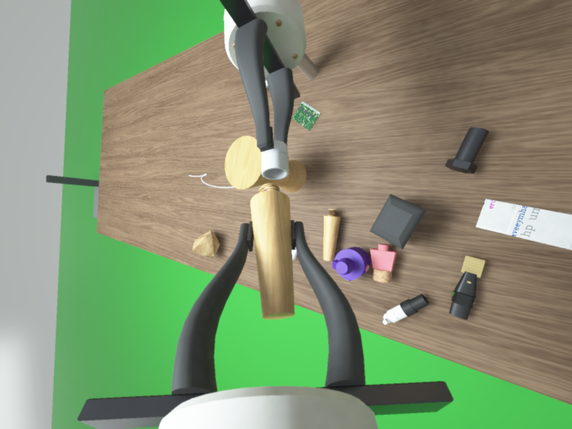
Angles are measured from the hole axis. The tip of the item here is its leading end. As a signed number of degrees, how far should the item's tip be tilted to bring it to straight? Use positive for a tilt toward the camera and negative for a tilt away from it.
+15°
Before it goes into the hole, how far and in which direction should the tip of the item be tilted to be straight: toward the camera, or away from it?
15° toward the camera
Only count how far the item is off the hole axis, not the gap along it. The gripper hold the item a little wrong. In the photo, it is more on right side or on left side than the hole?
Left side
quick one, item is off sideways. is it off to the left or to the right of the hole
to the left
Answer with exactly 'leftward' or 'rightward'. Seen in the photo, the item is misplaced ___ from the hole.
leftward
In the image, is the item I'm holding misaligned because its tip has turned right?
No
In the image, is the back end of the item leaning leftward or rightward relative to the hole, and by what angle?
Rightward, 3°
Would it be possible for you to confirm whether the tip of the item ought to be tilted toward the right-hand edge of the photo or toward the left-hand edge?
It ought to be tilted toward the right-hand edge.
